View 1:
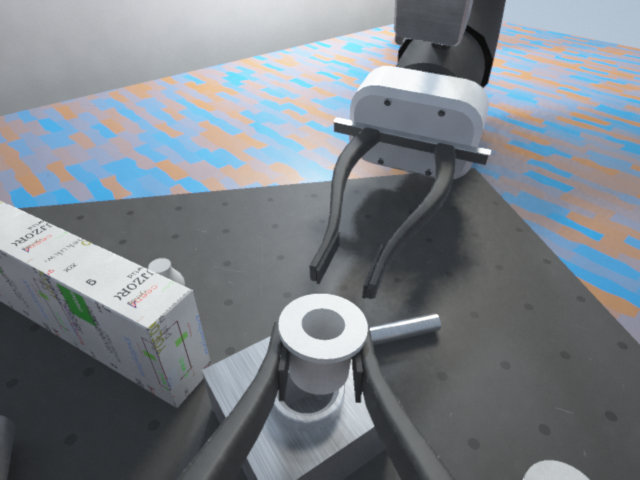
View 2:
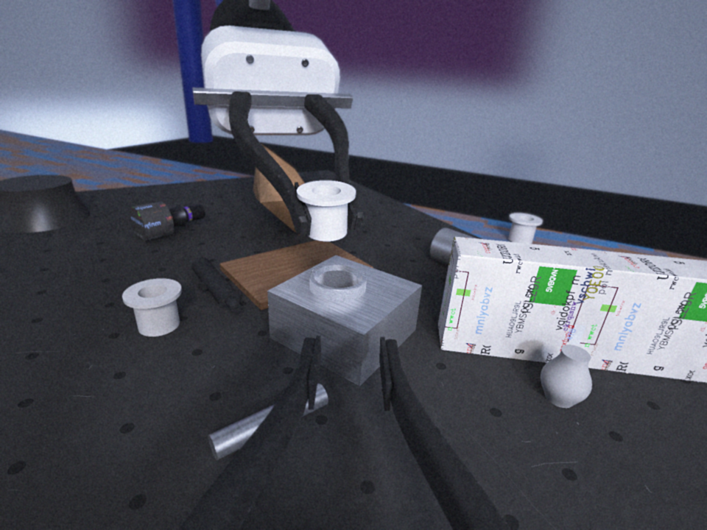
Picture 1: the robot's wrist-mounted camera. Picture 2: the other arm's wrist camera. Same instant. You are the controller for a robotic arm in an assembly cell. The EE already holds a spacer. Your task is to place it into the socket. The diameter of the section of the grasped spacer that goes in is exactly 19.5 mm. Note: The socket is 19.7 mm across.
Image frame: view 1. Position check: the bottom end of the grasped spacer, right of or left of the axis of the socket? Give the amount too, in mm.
4 mm right
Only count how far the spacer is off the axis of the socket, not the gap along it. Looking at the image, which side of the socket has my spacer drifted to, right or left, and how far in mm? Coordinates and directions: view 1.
Right, 4 mm
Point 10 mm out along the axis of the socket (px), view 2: (339, 257)
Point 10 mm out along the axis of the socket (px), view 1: (307, 369)
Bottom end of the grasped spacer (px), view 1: (319, 368)
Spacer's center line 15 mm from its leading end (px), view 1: (322, 336)
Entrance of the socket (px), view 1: (307, 385)
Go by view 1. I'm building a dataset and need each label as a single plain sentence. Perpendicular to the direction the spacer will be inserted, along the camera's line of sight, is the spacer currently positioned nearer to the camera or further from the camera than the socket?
It is positioned nearer to the camera.
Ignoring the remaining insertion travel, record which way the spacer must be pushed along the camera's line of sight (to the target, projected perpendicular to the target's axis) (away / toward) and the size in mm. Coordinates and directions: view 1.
Away, 7 mm
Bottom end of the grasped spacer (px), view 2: (326, 231)
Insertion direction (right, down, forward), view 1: [-0.02, 0.77, 0.63]
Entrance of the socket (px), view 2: (338, 275)
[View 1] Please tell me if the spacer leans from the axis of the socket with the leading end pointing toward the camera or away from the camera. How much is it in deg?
4 degrees toward
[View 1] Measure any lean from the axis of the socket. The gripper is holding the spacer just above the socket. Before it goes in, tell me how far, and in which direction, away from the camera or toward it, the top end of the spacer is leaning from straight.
4 degrees, away from the camera
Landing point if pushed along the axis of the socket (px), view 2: (325, 270)
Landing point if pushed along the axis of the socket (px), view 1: (318, 403)
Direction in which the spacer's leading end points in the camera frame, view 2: [-0.03, 0.85, 0.52]
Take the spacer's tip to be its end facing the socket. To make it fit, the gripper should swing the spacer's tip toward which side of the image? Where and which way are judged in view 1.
Right
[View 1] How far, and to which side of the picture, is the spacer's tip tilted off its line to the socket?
3° to the left
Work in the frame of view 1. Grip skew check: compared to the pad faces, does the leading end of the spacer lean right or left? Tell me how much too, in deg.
3 degrees left
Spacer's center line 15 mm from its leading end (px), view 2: (326, 201)
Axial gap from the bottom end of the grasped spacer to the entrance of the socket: 21 mm
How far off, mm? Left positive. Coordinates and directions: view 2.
6 mm
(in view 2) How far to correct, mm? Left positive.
-6 mm
